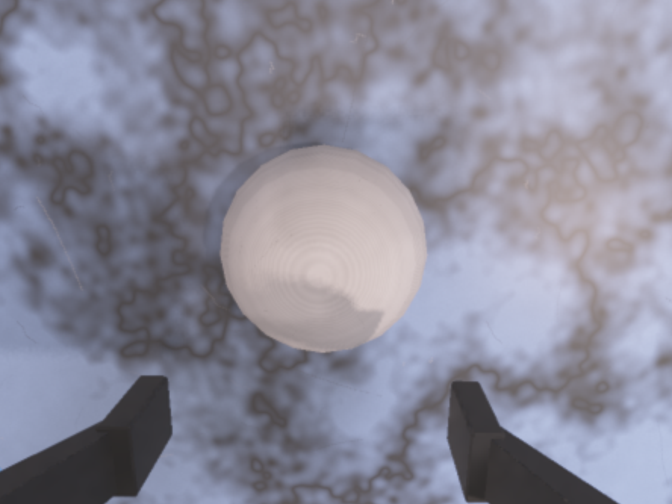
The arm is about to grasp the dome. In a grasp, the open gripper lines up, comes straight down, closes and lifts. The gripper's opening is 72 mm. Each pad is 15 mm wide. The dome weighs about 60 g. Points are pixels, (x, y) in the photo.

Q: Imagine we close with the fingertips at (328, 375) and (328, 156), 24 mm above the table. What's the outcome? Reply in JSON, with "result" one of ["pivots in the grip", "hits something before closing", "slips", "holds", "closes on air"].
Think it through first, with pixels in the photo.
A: Way in: clear.
The fingers overlap it by 13 mm from their tips.
They meet a corner or a slope.
That's too steep for friction to hold.
Answer: {"result": "slips"}
